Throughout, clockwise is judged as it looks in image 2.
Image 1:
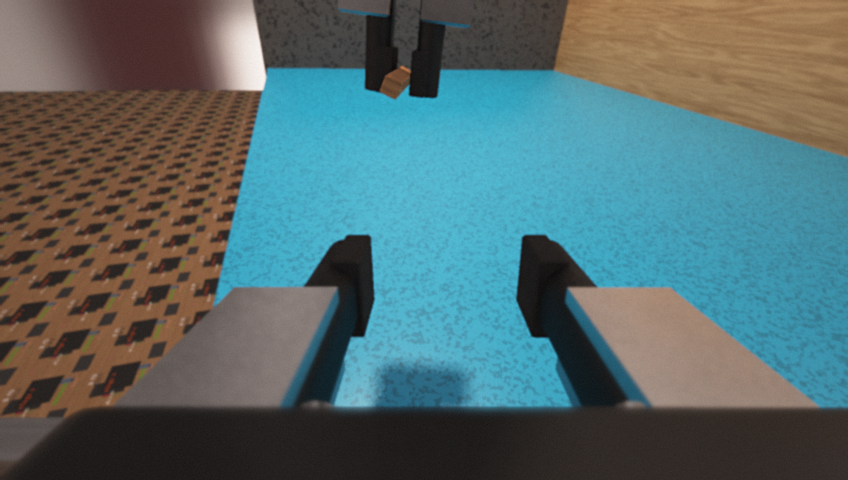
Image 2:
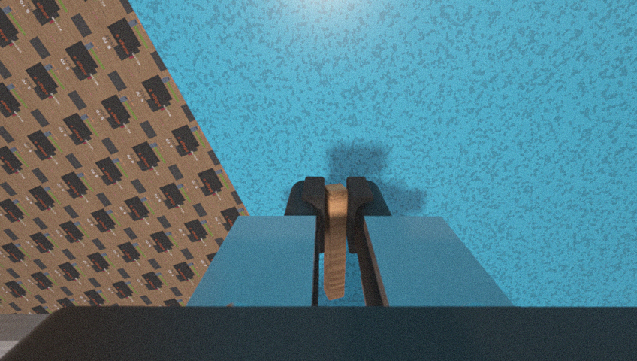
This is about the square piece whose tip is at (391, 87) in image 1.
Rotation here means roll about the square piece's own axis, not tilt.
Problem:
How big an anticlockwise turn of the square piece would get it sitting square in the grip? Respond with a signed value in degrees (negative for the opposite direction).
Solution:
-19

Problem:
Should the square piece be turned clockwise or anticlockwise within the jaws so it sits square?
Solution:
clockwise
